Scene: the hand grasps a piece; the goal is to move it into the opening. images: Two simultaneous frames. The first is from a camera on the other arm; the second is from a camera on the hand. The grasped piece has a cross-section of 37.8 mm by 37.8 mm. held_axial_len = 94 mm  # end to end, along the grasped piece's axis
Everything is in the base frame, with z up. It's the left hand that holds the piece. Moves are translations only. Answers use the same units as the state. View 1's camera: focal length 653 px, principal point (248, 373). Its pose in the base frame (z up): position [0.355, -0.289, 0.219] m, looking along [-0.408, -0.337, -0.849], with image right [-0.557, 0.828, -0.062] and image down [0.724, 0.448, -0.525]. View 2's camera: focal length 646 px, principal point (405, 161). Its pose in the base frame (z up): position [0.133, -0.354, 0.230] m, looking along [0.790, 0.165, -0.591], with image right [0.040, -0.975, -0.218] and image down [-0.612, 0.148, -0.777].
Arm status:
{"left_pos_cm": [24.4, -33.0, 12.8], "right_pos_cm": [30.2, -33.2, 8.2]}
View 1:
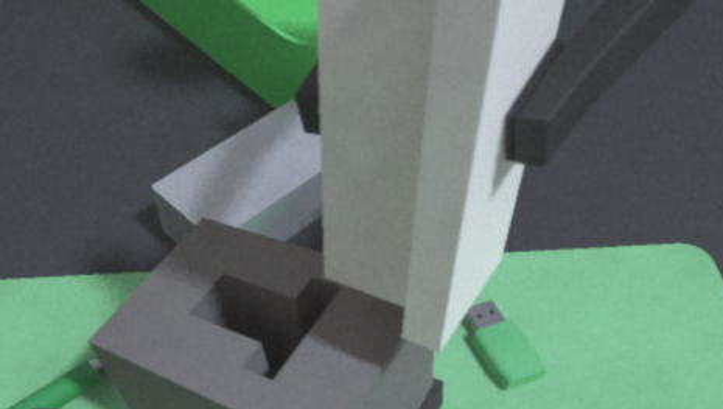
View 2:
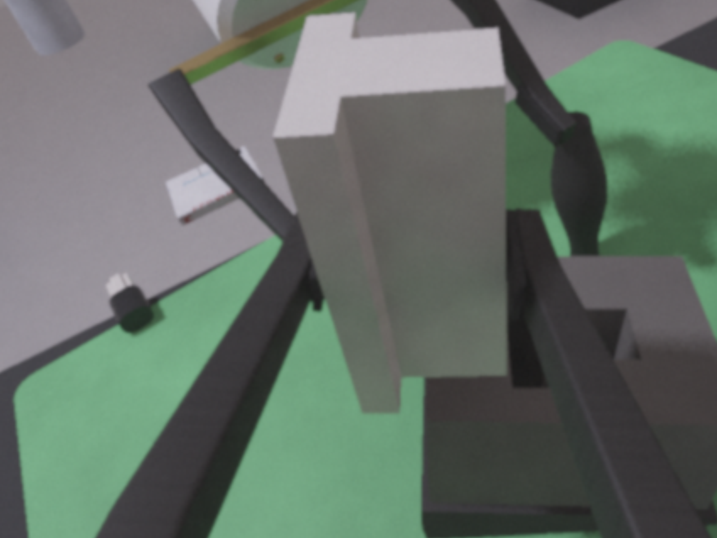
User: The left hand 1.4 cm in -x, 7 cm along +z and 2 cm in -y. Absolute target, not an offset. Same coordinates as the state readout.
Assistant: [23.0, -35.0, 19.8]
